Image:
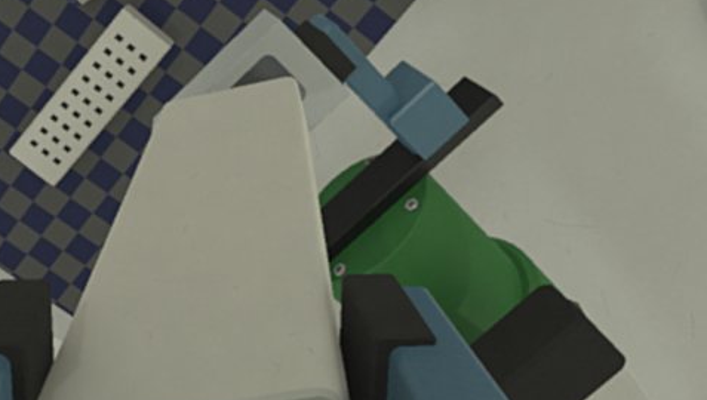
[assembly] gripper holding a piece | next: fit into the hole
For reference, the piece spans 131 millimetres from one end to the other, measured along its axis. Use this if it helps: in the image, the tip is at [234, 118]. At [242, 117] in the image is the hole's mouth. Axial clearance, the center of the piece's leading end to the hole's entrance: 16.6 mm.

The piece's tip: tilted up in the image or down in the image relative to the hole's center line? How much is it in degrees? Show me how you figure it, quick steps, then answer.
Tip at [234, 118]
50 mm back along its center line: [225, 190]
If it were straight, that would be at [252, 169]
The difference has a component of 22.2 px down in the image
At about 4.32 px/mm, that's 22.2 / 4.32 = 5.1 mm
Its tail end leans asin(5.1 / 50) = 6° that way, so its tip points up in the image
So: Up, 6°
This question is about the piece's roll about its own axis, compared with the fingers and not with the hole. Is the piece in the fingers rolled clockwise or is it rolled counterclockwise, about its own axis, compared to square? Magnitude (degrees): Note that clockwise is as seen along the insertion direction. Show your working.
Across its tip, its midline runs from [171, 131] to [299, 104]
Square in the fingers, that would run from [169, 116] to [301, 120]
So it's rolled about 14° counterclockwise
So: Counterclockwise, 14°
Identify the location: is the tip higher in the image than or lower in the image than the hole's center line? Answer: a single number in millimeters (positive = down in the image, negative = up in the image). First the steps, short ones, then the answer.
Tip at [234, 118], hole at [242, 117]
Gap along the axis ≈ 16.6 mm
Pushed straight in, it lands at [230, 106]
Its miss has a component of 11.2 px up in the image
Scale that way ≈ 3.15 px/mm
Offset = 11.2 / 3.15 = 3.6 mm
So: -3.6
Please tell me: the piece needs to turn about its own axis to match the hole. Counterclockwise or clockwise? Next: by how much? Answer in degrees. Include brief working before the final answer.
Across its tip, its midline runs from [171, 131] to [299, 104]
Matched to the hole, that would run from [188, 159] to [283, 74]
So it's rolled about 31° clockwise
So: Counterclockwise, 31°
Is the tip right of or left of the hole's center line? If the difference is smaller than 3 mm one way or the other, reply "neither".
Left
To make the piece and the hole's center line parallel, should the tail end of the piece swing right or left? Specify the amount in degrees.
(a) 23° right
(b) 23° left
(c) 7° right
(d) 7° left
c
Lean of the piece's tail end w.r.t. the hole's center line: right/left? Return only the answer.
Left
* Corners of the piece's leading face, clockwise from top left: [164, 104], [293, 77], [305, 131], [178, 157]
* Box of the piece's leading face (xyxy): [164, 77, 305, 157]
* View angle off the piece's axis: 19°
